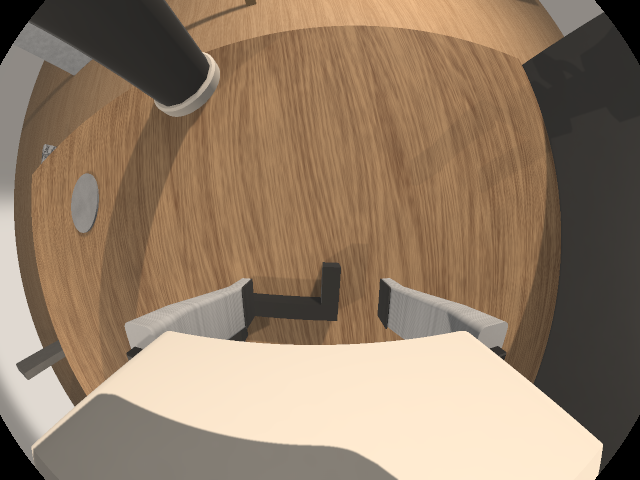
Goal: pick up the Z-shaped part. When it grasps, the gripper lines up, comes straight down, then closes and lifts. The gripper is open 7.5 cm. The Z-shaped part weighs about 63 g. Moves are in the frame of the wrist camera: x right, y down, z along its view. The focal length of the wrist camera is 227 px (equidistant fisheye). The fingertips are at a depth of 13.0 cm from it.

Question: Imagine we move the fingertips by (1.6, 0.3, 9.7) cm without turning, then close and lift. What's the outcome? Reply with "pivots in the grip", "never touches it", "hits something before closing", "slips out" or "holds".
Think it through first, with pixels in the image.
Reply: Open fingertips: (296, 277) and (369, 276)
Their height above the table: 0.4 cm
Way in: clear.
The fingers overlap it by 1.8 cm from their tips.
Width at the pads: 1.7 cm
Once gripped, the pads press on it head-on.
Weight: about 63 g
Center of mass: (280, 306), 5.9 cm horizontally from the middle of where it's gripped
The pads can hold that.
Answer: holds

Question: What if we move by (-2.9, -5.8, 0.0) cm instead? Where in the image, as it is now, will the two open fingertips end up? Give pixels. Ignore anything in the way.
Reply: (210, 202) and (331, 199)

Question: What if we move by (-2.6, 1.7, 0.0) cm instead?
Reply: (217, 320) and (335, 325)

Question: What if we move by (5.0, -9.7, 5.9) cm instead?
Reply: (332, 167) and (413, 172)

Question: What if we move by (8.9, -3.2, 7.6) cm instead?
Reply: (373, 242) and (442, 242)

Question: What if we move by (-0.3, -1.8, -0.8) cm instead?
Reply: (243, 269) and (378, 269)

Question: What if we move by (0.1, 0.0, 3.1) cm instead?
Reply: (267, 287) and (369, 287)

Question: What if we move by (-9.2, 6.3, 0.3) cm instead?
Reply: (157, 360) and (240, 377)

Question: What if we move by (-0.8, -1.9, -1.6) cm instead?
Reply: (230, 268) and (372, 269)
